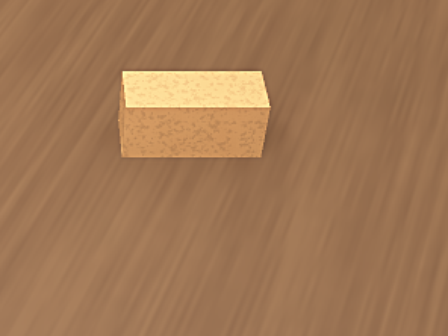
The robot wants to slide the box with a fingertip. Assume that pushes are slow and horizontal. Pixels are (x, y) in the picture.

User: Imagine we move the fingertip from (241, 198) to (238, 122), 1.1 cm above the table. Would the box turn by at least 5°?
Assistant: Yes.
